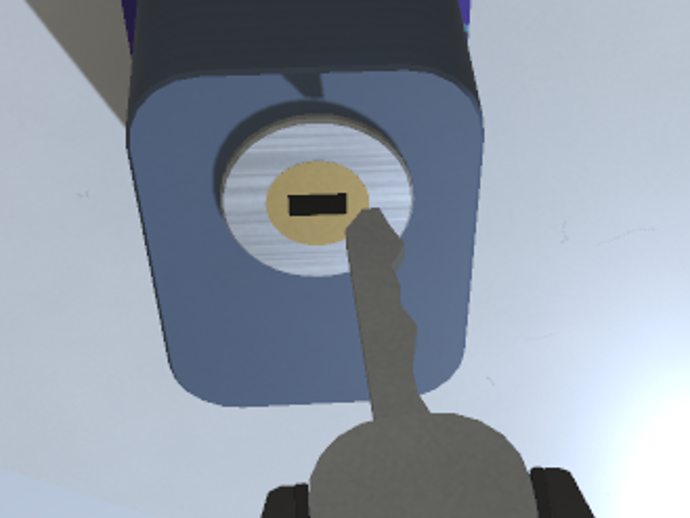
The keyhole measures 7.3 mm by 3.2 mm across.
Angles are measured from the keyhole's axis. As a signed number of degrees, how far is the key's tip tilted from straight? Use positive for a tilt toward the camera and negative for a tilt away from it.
+7°

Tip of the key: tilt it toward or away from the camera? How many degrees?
Away, 7°

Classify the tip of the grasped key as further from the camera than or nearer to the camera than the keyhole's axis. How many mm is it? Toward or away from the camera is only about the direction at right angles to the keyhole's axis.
1.9 mm nearer

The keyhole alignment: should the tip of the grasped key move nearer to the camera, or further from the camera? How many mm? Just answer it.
1.9 mm further

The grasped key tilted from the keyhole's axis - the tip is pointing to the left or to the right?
left

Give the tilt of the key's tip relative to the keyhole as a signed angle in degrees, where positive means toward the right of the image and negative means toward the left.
-3°

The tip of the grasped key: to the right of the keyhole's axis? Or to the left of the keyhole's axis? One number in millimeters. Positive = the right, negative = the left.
6.3

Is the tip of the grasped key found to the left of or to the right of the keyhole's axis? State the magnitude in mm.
6.3 mm right

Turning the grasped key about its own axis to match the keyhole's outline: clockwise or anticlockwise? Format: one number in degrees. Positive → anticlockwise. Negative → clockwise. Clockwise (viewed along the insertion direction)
-1

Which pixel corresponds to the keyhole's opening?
x=317, y=204

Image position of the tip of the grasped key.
x=370, y=216

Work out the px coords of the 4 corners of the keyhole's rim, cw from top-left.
x=287, y=195, x=347, y=192, x=347, y=214, x=289, y=216

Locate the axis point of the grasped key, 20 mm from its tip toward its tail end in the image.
x=393, y=348

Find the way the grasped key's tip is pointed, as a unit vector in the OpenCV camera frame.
[-0.14, -0.86, 0.49]

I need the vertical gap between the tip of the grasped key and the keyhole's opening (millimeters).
5.5

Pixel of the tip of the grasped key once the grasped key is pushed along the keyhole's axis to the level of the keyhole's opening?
x=367, y=187

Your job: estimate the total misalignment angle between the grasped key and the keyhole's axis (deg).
7
